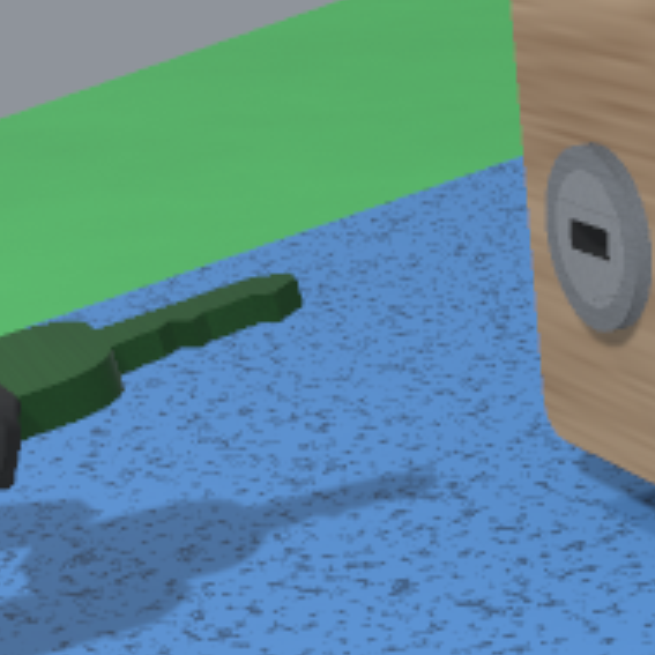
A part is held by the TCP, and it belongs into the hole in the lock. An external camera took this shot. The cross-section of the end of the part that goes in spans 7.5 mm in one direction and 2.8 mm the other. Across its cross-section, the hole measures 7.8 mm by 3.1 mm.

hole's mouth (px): (589, 239)
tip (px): (296, 288)
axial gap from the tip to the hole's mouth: 28.1 mm
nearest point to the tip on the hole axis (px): (317, 288)
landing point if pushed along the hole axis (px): (564, 240)
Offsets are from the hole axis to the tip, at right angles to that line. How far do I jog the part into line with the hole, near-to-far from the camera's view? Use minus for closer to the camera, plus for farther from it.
-5.4 mm
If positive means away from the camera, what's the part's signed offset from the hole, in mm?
+5.4 mm
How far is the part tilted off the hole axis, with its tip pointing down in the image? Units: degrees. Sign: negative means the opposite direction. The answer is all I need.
-8
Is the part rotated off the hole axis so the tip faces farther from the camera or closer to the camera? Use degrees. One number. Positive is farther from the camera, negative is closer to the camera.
-8
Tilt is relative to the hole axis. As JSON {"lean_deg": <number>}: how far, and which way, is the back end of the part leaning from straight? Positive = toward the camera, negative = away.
{"lean_deg": -8}
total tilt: 12°
